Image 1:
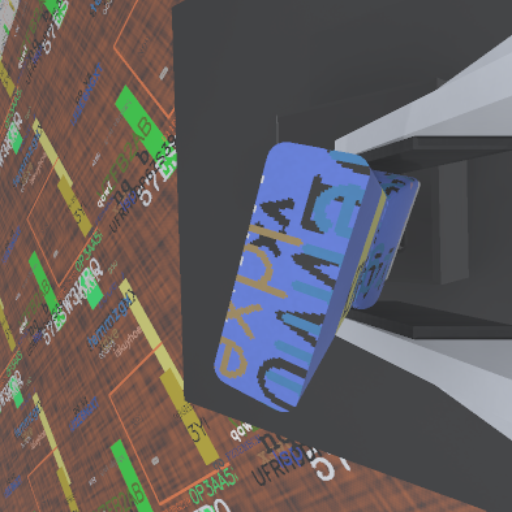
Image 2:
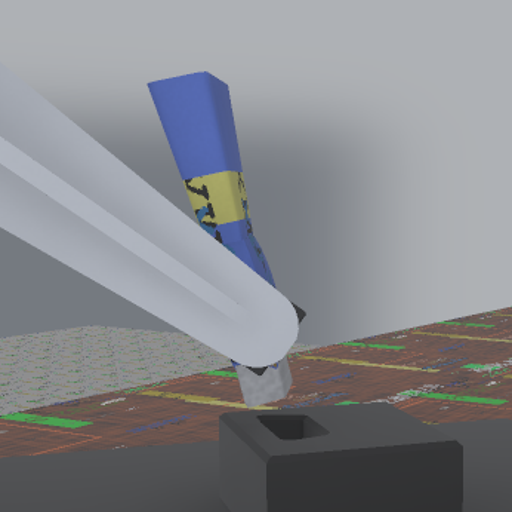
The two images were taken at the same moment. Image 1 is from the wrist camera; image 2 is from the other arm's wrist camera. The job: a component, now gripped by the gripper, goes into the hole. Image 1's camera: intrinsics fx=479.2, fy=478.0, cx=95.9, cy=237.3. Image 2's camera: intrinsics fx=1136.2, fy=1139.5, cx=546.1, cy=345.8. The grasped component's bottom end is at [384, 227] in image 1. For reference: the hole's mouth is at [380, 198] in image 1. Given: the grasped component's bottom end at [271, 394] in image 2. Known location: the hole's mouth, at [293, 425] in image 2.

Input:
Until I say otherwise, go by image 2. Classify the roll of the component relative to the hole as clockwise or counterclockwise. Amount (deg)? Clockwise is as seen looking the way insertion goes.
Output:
Clockwise, 19 deg
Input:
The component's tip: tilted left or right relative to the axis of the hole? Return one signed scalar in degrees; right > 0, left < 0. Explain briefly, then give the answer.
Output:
Tip at [271, 394]
50 mm back along its center line: [210, 163]
If it were straight, that would be at [268, 158]
The difference has a component of 57.9 px left
At about 4.96 px/mm, that's 57.9 / 4.96 = 11.7 mm
Its rear end leans asin(11.7 / 50) = 14° that way, so its tip points right
Final answer: 14
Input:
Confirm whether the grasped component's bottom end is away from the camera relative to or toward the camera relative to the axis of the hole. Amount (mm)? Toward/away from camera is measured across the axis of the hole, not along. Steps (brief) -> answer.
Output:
Image 2: tip at [271, 394], hole at [293, 425]
Image 1: tip at [384, 227], hole at [380, 198]
Let g be the gap along the axis, d the offset away from image 2's camera, and s the offset to the right in image 2
s ≈ -4.5 mm
In image 2 it looks 6.9 mm out along the axis: 0.98 g + 0.21 d = 6.9
In image 1 it looks 6.6 mm across the axis (down is positive): 0.99 d - 0.15 s = 6.6
Solving: g = 5.8 mm, d = 6.0 mm
Final answer: Away, 6.0 mm
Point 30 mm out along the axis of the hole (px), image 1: [315, 197]
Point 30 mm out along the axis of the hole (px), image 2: [291, 284]
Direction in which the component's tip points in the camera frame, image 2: [0.21, 0.96, 0.17]
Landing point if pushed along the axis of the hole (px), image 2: [271, 420]
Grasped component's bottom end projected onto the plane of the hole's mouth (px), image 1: [395, 226]
